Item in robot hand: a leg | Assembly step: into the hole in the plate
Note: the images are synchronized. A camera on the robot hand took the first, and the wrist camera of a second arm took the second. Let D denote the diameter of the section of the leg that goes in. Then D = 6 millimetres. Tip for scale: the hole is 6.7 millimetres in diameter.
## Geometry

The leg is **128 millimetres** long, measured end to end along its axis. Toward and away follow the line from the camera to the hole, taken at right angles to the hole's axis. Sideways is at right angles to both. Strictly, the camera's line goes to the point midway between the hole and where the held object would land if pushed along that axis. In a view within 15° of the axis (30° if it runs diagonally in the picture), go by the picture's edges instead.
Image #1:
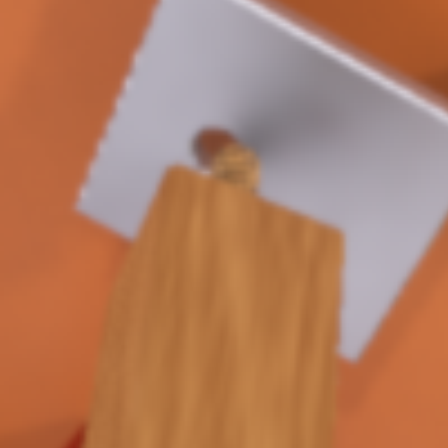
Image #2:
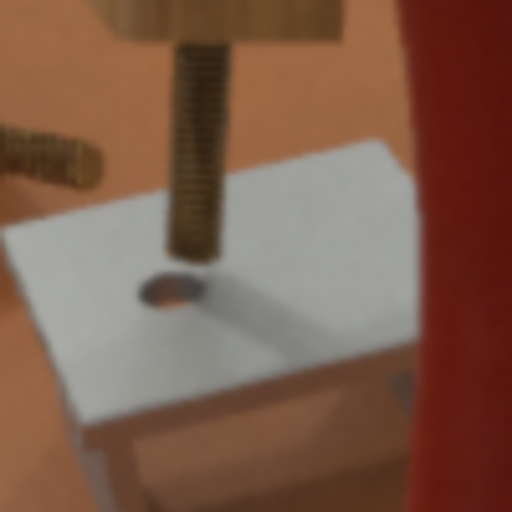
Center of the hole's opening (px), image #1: (217, 153)
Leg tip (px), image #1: (236, 165)
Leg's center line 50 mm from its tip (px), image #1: (207, 419)
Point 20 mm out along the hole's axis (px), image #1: (163, 237)
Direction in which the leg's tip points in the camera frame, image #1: [0.00, -0.67, 0.74]
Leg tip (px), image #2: (193, 255)
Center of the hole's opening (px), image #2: (172, 289)
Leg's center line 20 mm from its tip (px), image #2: (202, 48)
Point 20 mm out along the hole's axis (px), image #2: (138, 97)
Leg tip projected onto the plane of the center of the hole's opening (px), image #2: (196, 276)
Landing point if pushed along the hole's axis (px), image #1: (241, 156)
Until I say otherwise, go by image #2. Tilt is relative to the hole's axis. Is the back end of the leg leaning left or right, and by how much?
Right, 11.7°
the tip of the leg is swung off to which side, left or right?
left
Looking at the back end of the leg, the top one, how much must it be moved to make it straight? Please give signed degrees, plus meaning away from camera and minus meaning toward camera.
-8.3°
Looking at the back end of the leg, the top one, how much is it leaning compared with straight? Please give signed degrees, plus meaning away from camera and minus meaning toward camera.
+8.3°
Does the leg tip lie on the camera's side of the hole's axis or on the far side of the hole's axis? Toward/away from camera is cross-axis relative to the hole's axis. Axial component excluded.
Far side
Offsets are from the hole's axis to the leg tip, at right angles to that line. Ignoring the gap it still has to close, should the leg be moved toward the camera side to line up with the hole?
Yes
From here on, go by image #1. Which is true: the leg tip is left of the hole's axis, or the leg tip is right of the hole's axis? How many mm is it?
Right, 3 mm
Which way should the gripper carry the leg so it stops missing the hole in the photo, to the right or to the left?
It should carry it to the left.
